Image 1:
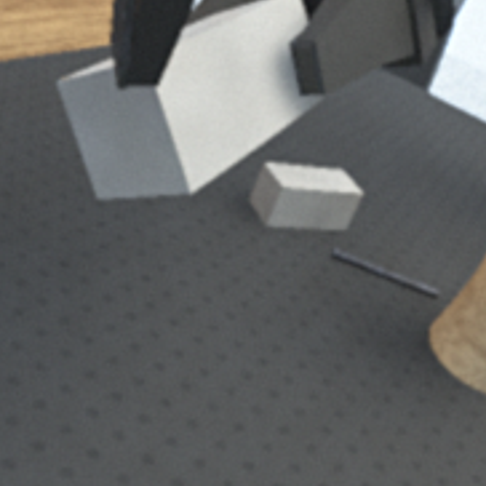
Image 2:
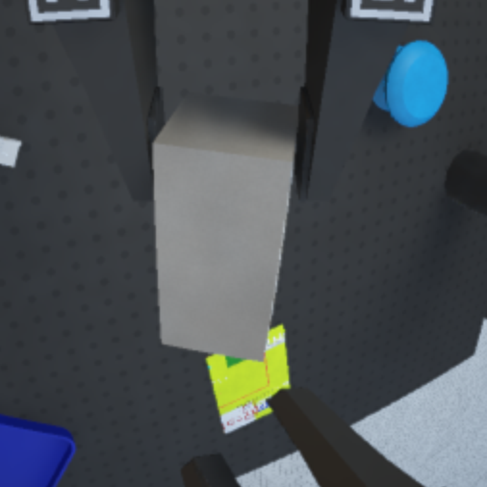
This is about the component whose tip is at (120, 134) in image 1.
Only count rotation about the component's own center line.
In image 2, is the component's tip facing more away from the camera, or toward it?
Away
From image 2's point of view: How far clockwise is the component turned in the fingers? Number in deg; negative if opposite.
+10
